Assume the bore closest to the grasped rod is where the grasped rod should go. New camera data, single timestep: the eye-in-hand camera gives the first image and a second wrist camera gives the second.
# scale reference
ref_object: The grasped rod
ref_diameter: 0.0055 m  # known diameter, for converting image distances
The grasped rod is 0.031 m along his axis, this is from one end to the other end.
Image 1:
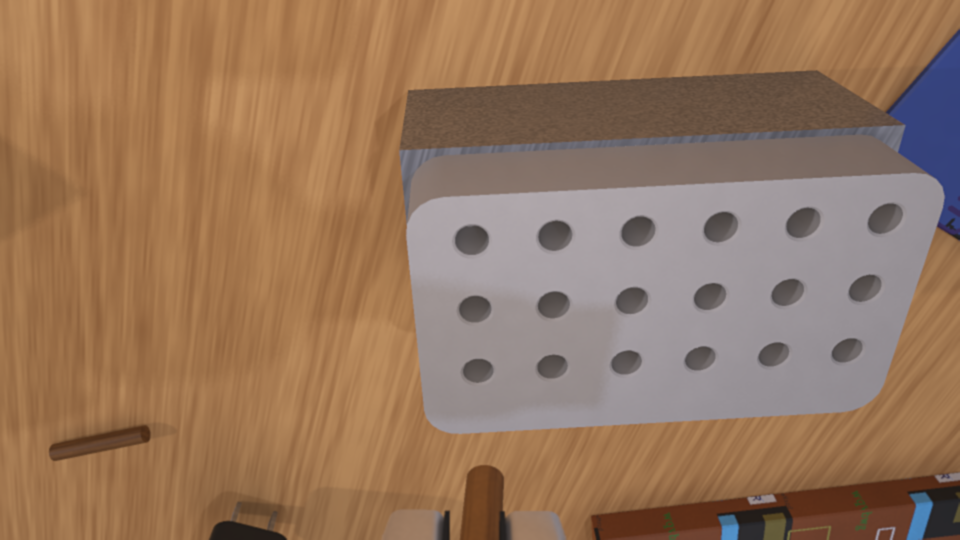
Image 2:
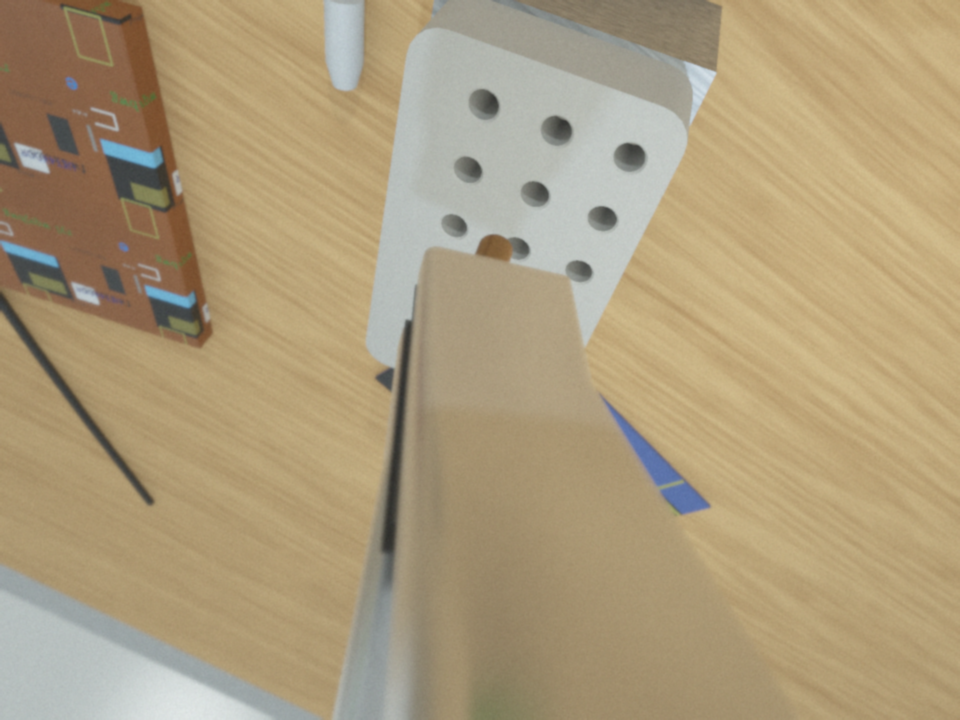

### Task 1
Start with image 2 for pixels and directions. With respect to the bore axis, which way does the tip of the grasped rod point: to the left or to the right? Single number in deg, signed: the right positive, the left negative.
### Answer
-3
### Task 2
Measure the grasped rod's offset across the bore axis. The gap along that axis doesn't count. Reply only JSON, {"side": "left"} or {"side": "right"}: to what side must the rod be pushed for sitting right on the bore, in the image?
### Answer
{"side": "right"}
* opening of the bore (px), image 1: [475, 310]
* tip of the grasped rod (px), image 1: [485, 479]
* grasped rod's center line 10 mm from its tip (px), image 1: [481, 534]
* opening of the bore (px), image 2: [555, 132]
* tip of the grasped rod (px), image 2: [495, 249]
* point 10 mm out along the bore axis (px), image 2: [545, 156]
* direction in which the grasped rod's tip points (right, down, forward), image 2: [0.19, -0.64, 0.75]
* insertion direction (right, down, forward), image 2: [0.27, -0.69, 0.67]
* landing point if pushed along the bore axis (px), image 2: [548, 128]
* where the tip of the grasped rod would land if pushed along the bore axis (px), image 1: [475, 317]
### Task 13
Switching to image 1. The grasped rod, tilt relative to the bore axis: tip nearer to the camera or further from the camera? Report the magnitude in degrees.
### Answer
further, 3 degrees
